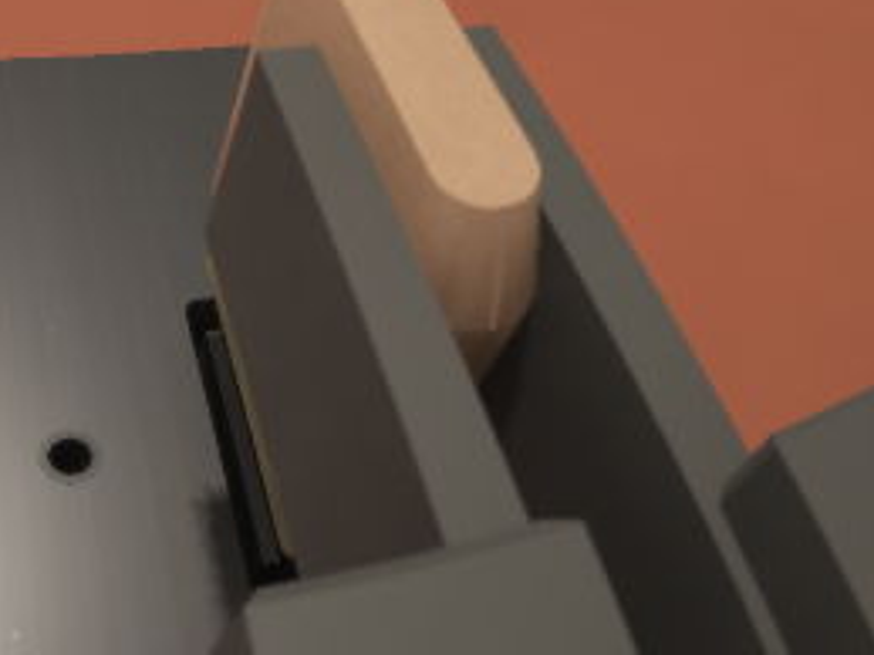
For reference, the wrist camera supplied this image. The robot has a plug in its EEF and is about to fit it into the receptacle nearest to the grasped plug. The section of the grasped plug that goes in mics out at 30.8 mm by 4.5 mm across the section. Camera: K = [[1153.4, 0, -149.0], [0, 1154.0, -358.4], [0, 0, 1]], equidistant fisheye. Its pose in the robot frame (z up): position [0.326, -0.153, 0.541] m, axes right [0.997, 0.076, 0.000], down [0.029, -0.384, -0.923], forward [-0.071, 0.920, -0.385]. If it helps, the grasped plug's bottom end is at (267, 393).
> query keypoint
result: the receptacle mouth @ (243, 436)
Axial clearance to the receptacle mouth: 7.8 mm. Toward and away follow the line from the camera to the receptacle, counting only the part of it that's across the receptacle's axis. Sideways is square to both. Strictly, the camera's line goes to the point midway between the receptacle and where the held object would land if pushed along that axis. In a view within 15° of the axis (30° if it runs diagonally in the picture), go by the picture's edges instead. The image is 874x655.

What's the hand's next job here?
It's lined up and straight, so slide it straight in.

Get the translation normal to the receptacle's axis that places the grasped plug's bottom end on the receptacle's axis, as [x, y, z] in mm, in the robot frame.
[0.0, 0.1, 0.0]

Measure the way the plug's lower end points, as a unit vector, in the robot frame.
[0.00, 0.00, -1.00]

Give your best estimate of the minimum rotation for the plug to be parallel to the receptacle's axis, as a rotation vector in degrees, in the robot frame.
[0, 0, 0]

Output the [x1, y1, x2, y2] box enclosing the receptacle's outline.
[182, 295, 312, 599]

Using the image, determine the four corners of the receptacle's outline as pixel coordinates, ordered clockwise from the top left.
(182, 301), (232, 295), (312, 588), (252, 599)

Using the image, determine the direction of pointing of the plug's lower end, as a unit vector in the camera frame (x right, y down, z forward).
[0.00, 0.92, 0.38]

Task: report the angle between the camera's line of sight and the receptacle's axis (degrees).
32 degrees

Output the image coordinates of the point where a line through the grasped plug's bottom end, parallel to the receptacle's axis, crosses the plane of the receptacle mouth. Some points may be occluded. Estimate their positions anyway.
(244, 437)

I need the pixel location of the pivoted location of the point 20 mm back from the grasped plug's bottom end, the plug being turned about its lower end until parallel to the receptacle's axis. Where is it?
(336, 247)
